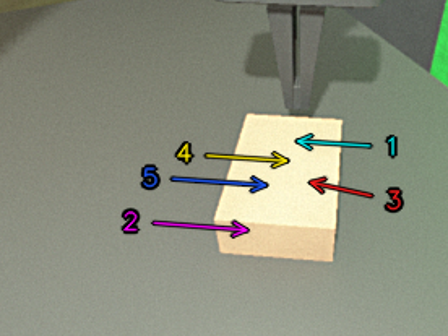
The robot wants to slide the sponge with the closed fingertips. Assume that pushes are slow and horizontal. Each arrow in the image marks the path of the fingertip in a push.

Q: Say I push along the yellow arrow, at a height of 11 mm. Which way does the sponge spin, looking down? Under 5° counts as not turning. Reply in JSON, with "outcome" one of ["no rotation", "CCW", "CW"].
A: {"outcome": "CW"}
